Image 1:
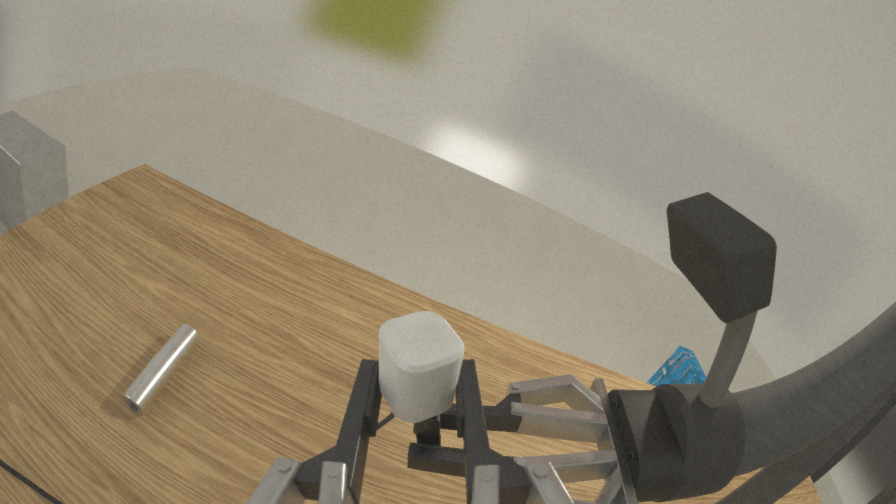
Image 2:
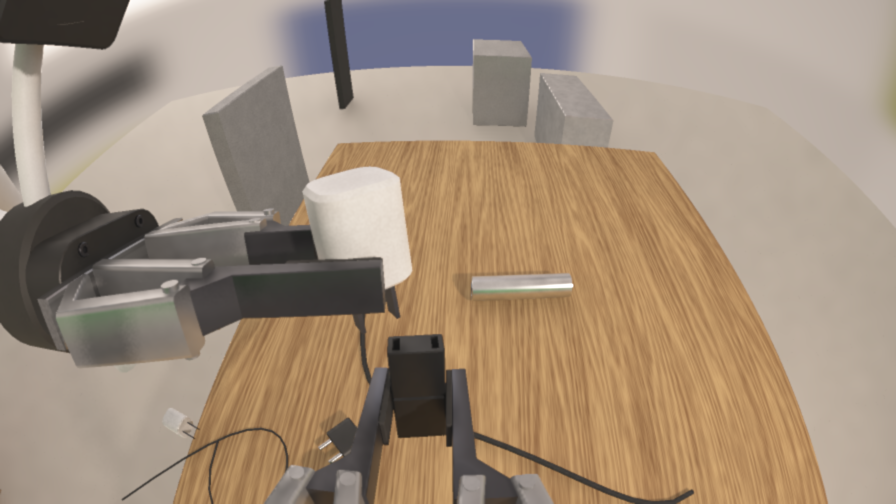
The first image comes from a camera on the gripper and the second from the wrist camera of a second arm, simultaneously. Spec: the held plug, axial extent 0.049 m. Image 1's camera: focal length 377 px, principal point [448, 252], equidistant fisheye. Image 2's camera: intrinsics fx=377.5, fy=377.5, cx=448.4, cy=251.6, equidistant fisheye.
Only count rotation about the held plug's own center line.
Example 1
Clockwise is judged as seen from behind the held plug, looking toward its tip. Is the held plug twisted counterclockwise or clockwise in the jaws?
Counterclockwise

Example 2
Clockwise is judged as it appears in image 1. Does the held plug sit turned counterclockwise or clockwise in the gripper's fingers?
Counterclockwise

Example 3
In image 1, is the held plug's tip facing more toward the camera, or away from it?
Away

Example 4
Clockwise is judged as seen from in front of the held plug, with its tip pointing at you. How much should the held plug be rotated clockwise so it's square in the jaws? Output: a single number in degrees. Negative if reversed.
-30

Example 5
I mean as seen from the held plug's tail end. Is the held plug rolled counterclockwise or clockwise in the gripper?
Counterclockwise
